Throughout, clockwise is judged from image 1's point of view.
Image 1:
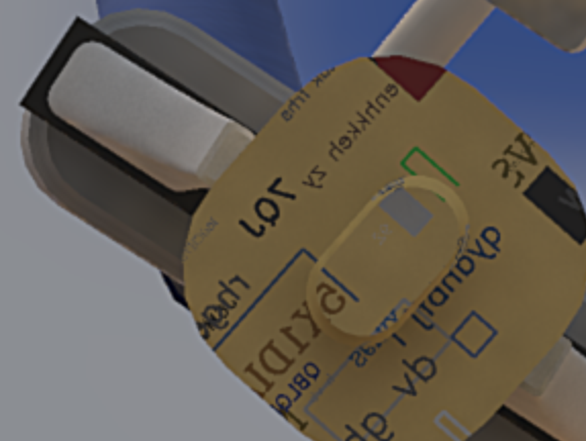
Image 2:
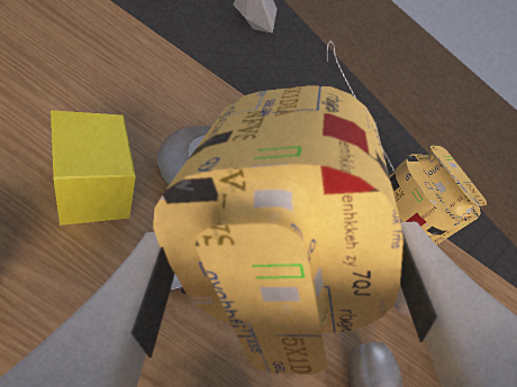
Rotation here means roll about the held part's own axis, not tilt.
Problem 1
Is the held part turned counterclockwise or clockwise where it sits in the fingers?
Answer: Clockwise
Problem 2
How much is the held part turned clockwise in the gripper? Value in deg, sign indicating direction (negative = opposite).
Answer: 8
